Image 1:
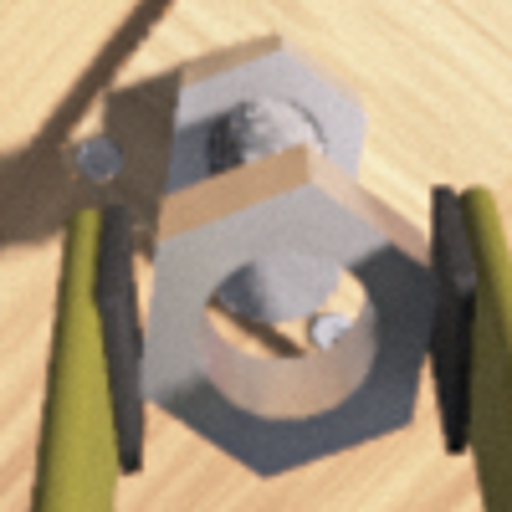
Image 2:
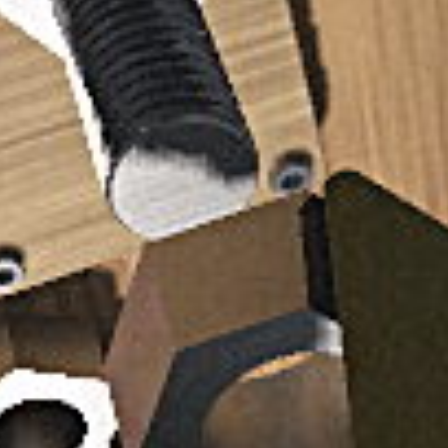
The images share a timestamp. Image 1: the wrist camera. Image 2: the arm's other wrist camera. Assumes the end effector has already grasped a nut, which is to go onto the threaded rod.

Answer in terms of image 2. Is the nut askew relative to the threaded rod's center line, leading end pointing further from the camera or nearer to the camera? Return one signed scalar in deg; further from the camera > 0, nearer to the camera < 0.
0
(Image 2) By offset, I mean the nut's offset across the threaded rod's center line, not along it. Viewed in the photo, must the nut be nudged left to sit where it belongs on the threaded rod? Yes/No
Yes
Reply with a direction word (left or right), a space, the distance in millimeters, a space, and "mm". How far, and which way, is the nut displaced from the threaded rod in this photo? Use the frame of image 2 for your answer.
right 2.2 mm
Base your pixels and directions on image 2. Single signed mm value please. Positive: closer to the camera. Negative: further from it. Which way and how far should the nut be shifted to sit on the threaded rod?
3.1
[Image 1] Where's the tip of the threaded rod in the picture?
(276, 261)
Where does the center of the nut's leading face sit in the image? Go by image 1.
(282, 283)
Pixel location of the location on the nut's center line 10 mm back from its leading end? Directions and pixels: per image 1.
(286, 322)
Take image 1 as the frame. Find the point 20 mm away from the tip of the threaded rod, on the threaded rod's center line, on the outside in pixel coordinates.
(283, 331)
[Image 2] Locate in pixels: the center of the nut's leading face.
(256, 314)
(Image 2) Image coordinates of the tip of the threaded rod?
(184, 183)
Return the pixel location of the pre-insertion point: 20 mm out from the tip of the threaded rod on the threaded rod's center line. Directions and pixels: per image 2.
(232, 322)
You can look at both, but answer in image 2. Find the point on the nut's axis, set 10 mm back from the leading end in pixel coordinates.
(285, 392)
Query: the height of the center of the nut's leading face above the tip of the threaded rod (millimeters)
17.0 mm
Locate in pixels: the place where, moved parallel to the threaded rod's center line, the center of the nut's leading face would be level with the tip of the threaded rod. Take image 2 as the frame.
(214, 198)
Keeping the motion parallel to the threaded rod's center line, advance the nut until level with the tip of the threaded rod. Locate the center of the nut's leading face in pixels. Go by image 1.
(277, 228)
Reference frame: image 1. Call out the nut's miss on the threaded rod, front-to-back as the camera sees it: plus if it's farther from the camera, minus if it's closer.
-3.8 mm
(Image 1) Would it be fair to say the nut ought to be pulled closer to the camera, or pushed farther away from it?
pushed
